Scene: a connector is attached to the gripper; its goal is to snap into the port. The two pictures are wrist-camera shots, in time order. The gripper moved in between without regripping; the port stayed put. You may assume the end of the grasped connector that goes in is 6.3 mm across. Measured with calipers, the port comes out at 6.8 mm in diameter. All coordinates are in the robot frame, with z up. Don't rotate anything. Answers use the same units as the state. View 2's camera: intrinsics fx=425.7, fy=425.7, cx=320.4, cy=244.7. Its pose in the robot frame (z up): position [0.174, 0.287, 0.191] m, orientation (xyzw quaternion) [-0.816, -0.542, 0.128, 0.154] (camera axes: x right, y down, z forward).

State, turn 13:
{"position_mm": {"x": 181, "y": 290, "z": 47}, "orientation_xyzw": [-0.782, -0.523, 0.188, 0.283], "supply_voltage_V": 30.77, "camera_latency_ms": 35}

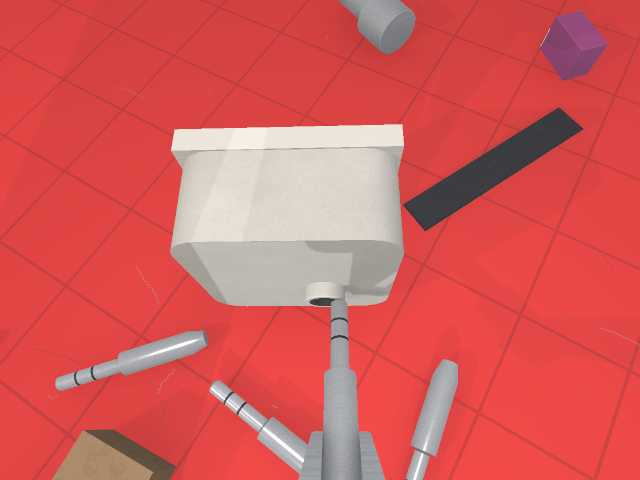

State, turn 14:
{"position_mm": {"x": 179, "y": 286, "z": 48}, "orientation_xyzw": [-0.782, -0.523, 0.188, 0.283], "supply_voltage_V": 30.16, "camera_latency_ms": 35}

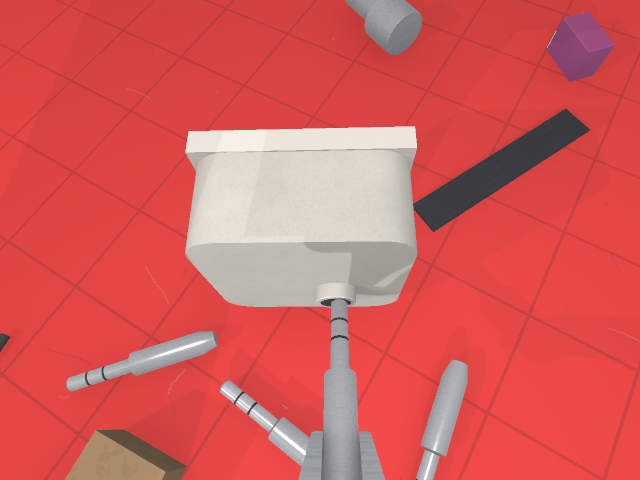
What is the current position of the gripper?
{"x": 179, "y": 286, "z": 48}
